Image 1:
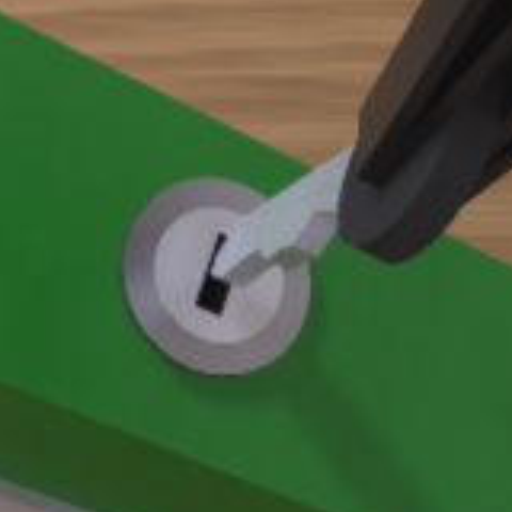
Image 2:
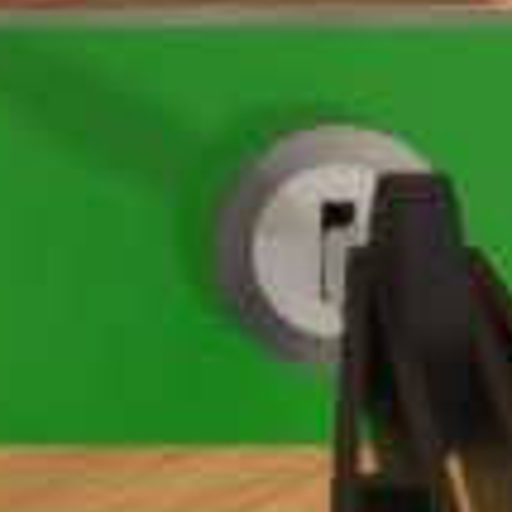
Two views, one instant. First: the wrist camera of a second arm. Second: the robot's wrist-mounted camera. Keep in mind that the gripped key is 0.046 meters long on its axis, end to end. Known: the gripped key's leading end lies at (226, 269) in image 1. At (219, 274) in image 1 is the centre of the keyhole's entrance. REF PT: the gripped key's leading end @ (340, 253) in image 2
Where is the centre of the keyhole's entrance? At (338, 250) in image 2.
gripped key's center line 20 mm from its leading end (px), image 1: (320, 210)
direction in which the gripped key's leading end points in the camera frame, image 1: [-0.55, 0.37, 0.75]
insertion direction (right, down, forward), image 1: [-0.55, 0.37, 0.75]
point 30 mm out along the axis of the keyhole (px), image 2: (394, 297)
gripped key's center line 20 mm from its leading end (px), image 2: (375, 283)
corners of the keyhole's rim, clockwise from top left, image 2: (320, 199), (357, 199), (356, 301), (319, 301)
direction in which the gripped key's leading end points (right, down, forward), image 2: [0.00, -0.05, 1.00]
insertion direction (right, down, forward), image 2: [0.00, -0.05, 1.00]
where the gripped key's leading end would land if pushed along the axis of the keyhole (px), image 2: (338, 252)
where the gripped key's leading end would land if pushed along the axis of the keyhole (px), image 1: (220, 273)

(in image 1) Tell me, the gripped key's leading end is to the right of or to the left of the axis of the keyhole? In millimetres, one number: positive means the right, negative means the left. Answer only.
0
